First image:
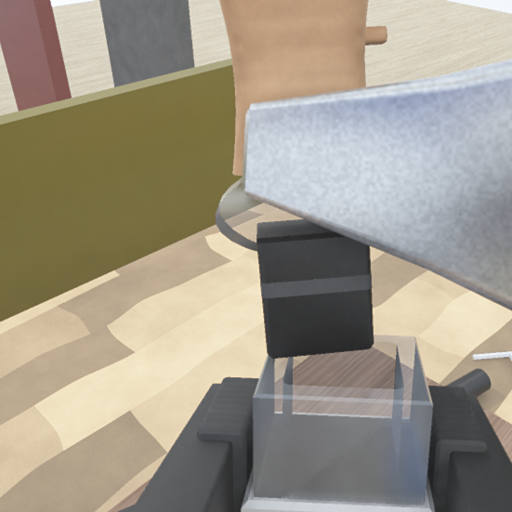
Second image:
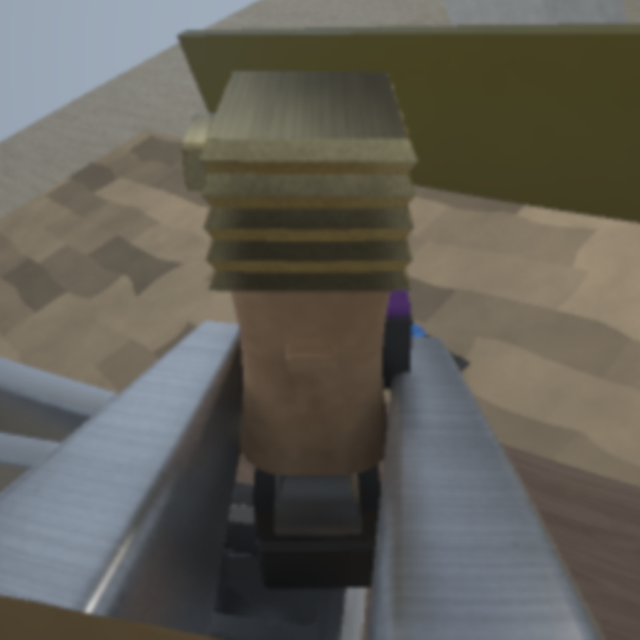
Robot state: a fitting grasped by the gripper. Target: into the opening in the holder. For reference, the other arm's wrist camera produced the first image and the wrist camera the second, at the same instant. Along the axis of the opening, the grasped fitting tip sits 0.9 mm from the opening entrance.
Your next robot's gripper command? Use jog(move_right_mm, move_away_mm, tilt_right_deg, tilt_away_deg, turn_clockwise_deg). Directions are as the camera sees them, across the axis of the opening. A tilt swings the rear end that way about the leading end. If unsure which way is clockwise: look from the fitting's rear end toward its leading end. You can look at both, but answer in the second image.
jog(-8.7, -2.6, -2, -5, 8)
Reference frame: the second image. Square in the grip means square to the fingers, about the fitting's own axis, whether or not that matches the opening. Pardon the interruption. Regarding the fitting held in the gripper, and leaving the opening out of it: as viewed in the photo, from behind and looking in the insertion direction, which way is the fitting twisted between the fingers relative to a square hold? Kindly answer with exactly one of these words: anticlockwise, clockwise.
anticlockwise
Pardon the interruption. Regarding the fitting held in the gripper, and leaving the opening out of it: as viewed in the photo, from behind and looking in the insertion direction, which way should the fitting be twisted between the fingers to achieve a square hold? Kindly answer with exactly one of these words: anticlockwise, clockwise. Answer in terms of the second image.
clockwise
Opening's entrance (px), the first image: (344, 361)
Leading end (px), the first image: (317, 335)
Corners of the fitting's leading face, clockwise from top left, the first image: (268, 324), (356, 315), (372, 349), (270, 359)
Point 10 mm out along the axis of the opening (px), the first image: (346, 299)
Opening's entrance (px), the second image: (263, 570)
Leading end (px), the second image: (320, 548)
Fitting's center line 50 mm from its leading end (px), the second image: (310, 265)
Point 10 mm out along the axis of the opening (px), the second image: (256, 534)
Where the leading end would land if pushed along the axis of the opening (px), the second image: (321, 551)
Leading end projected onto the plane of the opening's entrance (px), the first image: (316, 341)
